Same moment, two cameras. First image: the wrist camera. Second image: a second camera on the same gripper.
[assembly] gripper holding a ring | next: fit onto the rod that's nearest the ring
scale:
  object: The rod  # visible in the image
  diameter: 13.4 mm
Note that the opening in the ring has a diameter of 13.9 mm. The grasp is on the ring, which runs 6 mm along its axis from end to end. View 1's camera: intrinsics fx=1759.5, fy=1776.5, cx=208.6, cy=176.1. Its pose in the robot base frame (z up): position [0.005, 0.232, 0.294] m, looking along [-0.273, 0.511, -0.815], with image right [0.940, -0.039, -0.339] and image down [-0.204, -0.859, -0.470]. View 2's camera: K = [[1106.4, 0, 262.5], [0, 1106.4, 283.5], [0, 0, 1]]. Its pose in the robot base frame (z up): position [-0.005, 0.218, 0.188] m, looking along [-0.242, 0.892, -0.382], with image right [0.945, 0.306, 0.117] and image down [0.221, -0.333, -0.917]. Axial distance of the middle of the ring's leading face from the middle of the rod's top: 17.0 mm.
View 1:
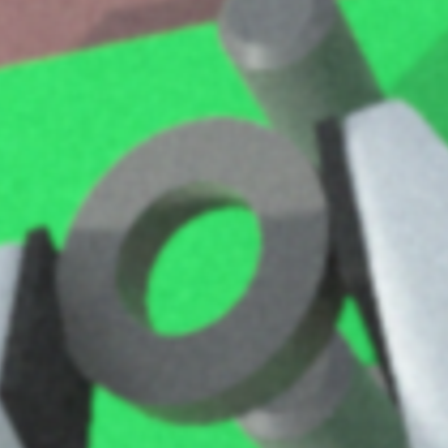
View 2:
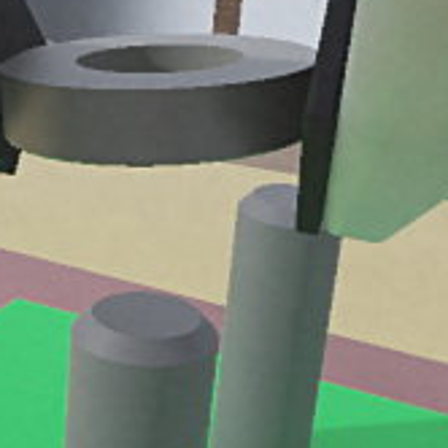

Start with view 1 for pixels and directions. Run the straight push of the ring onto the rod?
No. Swing the ring's top 8° right, pivoting on its bottom. Move the ring 0.7 mm down in the image. Then guide it straight on.
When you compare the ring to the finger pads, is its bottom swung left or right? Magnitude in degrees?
Right, 10°
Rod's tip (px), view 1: (279, 364)
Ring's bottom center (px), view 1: (217, 282)
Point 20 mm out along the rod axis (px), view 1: (208, 274)
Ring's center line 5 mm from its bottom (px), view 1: (190, 259)
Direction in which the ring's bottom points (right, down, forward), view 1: [0.46, 0.42, 0.78]
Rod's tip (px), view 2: (147, 313)
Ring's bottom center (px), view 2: (164, 126)
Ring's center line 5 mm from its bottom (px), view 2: (161, 66)
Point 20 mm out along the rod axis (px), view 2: (165, 93)
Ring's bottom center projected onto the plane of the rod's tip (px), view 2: (148, 310)
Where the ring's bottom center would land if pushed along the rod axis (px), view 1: (277, 358)
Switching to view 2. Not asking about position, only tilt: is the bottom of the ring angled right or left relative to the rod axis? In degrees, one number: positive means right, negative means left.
8
